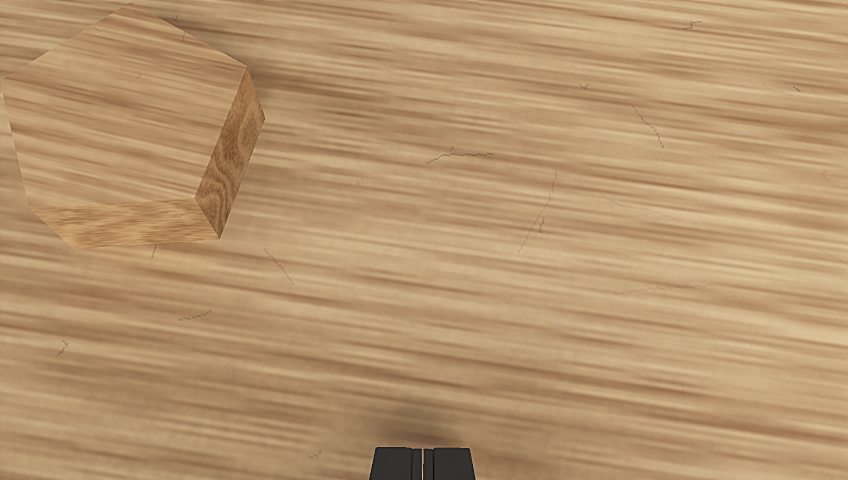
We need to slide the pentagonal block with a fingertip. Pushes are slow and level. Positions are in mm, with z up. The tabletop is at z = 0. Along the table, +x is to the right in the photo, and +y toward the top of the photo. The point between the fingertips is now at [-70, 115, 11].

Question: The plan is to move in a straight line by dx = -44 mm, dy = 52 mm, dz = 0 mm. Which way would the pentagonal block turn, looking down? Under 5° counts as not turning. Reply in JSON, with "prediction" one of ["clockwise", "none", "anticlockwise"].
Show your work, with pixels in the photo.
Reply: The push goes from [422, 478] to [173, 169].
In the photo, it goes mostly up.
The center of mass is at [137, 133]. Projected to the push's height, it's at [133, 126].
The push's line passes through the center of mass.
Pushing up, through the center of mass, slides it with almost no turn.
Answer: {"prediction": "none"}

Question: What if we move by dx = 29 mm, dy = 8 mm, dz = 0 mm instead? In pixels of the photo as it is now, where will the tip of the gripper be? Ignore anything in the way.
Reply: [608, 423]

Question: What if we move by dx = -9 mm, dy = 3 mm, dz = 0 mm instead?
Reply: [362, 455]

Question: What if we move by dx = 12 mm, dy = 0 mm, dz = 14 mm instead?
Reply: [508, 467]
